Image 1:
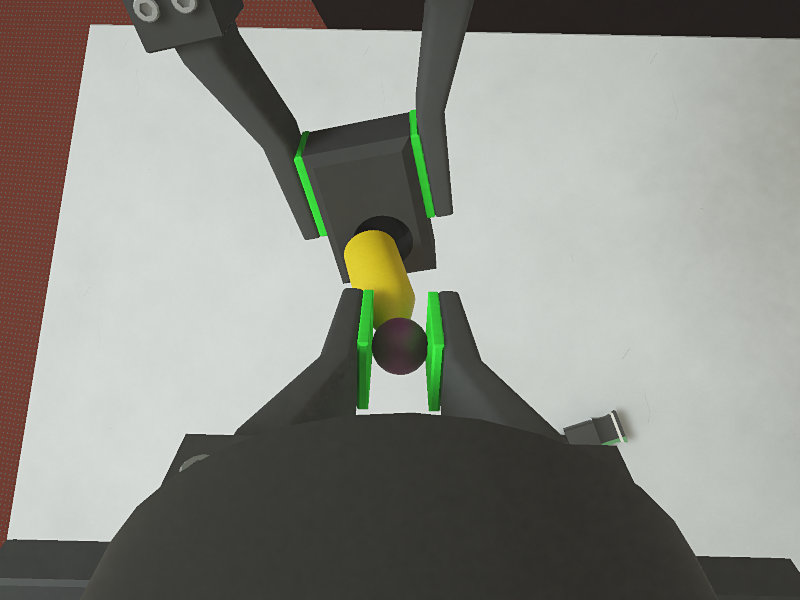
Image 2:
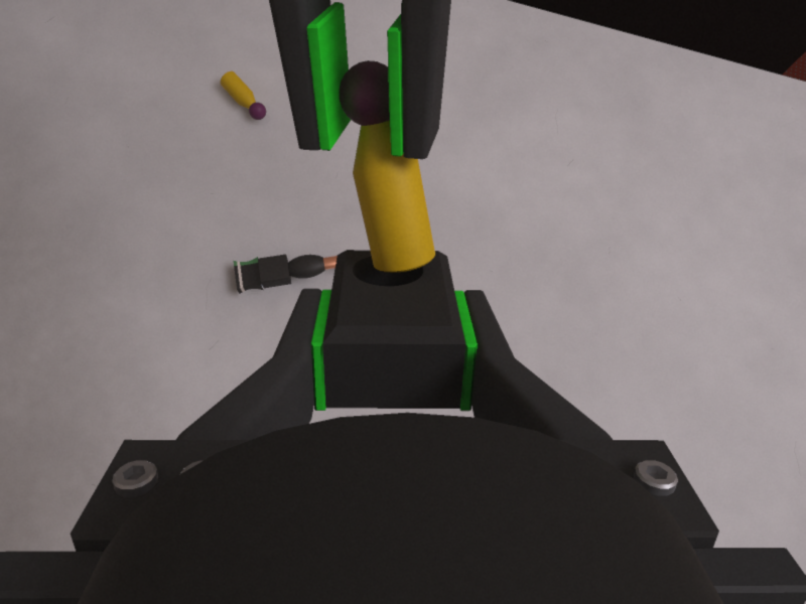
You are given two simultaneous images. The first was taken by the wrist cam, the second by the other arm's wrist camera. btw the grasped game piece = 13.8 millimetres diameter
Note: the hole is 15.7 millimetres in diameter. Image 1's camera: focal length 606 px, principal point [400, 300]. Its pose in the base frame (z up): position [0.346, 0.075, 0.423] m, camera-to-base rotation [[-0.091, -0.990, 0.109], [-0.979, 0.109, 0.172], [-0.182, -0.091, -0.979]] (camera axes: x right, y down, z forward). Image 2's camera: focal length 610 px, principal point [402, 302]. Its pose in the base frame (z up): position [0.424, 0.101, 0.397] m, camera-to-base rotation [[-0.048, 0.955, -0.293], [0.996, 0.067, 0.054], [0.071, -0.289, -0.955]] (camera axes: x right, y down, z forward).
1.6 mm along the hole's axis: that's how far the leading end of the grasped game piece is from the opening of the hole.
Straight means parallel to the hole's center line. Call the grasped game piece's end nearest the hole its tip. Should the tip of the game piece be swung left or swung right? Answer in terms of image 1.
It should be swung right.
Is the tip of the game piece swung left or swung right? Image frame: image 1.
It's swung left.
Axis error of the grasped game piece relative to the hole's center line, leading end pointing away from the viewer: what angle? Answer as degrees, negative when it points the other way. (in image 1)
-2
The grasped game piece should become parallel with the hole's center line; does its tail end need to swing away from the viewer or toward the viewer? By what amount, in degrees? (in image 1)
toward, 2 degrees
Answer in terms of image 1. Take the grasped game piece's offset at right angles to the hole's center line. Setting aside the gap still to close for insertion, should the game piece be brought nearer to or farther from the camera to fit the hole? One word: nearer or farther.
nearer
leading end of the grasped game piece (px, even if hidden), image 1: [370, 251]
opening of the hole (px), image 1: [383, 242]
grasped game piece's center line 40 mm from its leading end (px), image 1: [404, 360]
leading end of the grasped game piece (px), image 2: [404, 260]
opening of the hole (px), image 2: [388, 269]
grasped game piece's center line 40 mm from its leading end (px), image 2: [365, 70]
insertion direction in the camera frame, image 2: [-0.02, 0.87, 0.49]
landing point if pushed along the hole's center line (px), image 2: [404, 267]
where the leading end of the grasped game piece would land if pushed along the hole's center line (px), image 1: [370, 248]
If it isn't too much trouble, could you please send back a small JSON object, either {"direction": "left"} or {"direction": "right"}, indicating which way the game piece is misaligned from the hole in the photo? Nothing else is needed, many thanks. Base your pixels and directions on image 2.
{"direction": "right"}
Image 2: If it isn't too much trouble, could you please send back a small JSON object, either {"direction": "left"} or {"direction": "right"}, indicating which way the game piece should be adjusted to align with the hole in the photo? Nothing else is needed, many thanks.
{"direction": "left"}
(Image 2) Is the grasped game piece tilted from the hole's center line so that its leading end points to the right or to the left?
right
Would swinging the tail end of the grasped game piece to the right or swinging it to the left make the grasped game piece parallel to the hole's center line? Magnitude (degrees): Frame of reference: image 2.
right, 12 degrees
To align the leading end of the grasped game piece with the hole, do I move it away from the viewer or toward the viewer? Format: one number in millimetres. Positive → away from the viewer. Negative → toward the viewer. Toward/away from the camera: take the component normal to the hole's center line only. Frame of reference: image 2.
-1.3
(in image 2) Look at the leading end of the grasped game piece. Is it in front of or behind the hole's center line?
behind
